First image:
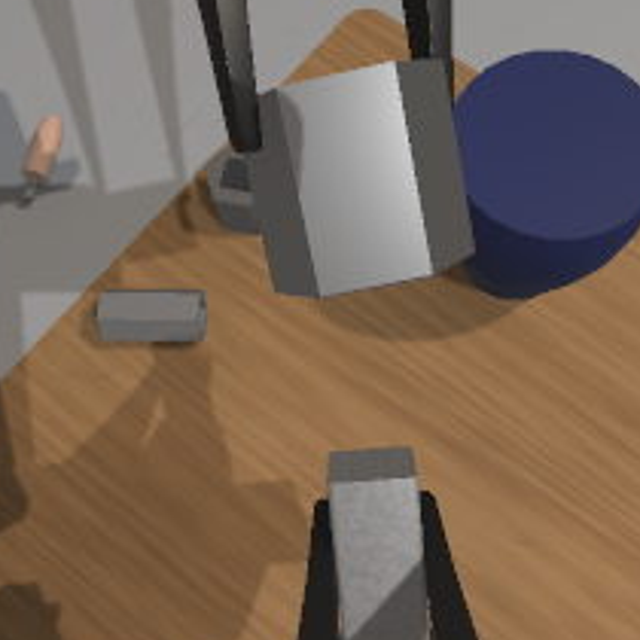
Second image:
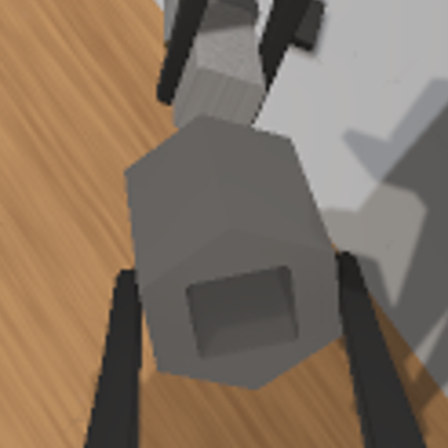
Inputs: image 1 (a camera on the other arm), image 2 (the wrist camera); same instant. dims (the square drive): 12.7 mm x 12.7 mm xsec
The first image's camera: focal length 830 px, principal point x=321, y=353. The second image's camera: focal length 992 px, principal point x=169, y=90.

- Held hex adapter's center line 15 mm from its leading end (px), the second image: x=230, y=258
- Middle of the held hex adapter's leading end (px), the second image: x=213, y=191
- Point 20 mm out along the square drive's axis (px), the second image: x=226, y=171
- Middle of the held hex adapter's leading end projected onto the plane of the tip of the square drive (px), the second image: x=206, y=99
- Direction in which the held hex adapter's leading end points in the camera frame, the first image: [0.20, 0.95, 0.22]
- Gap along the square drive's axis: 27.7 mm
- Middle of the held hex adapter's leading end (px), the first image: x=373, y=274
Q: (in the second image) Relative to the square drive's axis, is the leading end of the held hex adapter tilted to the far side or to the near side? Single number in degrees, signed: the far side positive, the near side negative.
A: -3.0
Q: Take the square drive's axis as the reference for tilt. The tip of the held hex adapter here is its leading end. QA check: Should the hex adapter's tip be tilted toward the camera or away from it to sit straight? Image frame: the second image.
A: The tip should be tilted 3.0° away from the camera.
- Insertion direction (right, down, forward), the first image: [0.10, 0.97, 0.23]
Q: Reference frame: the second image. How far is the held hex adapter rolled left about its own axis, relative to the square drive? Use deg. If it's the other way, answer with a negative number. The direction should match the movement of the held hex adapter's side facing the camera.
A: +29.8
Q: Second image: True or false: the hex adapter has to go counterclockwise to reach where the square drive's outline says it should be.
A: False.
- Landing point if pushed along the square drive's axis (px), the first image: x=389, y=463
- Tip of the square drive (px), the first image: x=370, y=463
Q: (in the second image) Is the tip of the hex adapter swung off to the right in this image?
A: No.
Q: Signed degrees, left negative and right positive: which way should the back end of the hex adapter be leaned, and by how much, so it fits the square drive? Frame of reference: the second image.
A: -5.6°
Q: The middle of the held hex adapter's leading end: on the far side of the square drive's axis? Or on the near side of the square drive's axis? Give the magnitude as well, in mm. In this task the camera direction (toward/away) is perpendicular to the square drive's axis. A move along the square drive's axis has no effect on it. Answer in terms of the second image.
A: 1.7 mm to the near side
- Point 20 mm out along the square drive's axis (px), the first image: x=359, y=329
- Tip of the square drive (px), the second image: x=219, y=107
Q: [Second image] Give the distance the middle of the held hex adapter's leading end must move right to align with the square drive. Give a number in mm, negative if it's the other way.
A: +2.1
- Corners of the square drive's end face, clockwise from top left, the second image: x=198, y=65, x=268, y=88, x=239, y=147, x=172, y=126
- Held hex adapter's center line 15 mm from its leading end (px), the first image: x=352, y=164
